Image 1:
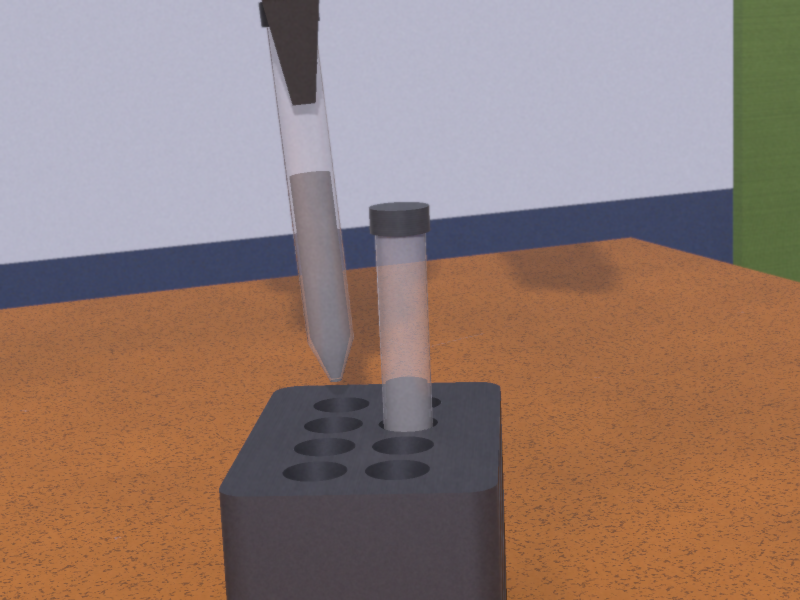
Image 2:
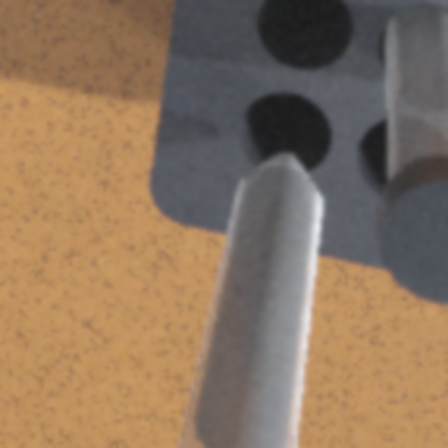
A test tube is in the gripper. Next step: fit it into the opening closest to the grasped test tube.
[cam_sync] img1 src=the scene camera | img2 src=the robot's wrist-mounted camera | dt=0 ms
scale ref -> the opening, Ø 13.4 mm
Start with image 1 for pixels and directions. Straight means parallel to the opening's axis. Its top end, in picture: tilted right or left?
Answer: left
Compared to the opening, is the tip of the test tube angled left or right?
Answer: Right.
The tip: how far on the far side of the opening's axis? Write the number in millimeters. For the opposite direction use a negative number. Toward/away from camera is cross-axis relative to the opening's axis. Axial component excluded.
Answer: -0.5
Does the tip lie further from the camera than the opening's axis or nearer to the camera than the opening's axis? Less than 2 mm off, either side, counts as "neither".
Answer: neither
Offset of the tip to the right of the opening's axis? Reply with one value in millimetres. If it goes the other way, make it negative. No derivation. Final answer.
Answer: -1.0
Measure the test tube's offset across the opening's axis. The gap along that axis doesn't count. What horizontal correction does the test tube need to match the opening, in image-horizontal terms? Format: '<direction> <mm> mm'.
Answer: right 1.0 mm
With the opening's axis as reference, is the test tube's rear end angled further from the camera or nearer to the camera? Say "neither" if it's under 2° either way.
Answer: neither
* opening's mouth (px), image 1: (341, 404)
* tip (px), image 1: (335, 380)
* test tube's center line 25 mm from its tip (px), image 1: (322, 276)
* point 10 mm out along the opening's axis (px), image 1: (339, 363)
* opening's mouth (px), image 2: (285, 134)
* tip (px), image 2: (285, 161)
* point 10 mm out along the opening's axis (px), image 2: (279, 167)
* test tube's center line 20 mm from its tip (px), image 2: (270, 248)
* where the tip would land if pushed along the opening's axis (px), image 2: (288, 141)
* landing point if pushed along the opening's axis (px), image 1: (337, 405)
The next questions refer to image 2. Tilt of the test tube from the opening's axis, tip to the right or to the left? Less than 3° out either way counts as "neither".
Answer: neither
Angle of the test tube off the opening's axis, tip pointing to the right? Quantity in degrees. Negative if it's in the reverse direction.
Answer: 0
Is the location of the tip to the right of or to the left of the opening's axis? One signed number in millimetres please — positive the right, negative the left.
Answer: 0.7
